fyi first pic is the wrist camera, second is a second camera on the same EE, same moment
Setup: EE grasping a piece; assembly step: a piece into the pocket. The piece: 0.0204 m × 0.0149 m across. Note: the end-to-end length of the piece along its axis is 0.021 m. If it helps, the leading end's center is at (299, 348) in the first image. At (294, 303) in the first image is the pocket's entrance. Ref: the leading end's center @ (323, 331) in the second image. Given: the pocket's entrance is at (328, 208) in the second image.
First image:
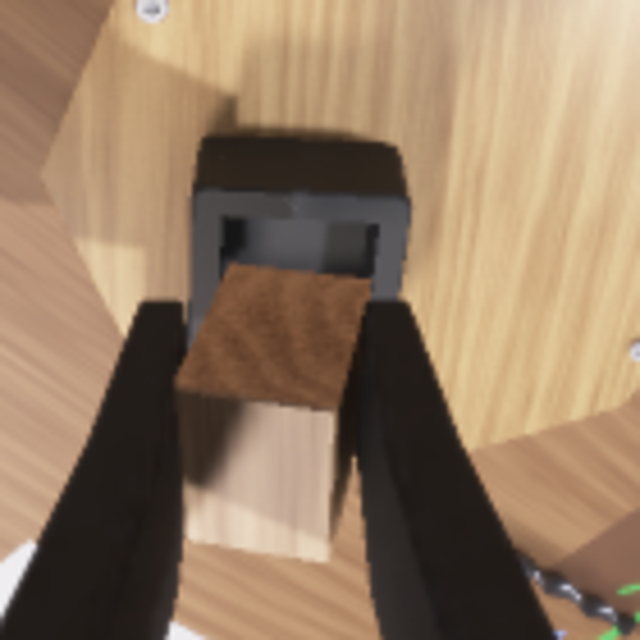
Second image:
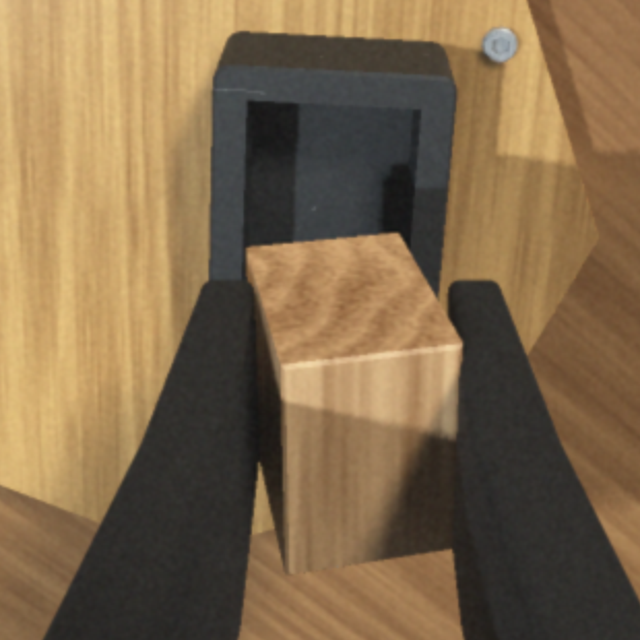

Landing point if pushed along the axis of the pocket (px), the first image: (297, 264)

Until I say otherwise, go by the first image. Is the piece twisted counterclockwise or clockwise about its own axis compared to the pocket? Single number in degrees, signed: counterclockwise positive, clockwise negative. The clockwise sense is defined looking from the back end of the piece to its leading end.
3

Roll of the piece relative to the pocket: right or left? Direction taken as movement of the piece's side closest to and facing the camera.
Left
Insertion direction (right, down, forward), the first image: [0.00, -0.45, 0.89]

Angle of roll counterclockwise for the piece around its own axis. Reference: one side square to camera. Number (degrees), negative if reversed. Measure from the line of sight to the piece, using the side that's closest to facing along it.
14

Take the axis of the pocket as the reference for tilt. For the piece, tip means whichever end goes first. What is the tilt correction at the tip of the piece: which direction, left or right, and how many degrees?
Left, 12°

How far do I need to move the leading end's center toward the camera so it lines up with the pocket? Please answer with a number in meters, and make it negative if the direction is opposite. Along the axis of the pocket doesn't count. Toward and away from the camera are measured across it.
-0.0059

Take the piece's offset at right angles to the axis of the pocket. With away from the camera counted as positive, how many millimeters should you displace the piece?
5.9 mm
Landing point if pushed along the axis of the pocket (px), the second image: (326, 256)
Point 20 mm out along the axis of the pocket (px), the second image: (325, 295)
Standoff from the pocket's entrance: 0.0166 m
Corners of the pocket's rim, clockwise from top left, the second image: (246, 100), (421, 109), (405, 309), (240, 301)
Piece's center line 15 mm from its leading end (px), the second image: (356, 419)
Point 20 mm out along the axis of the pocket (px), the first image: (296, 408)
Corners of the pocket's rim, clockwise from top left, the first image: (221, 215), (380, 223), (359, 381), (216, 374)
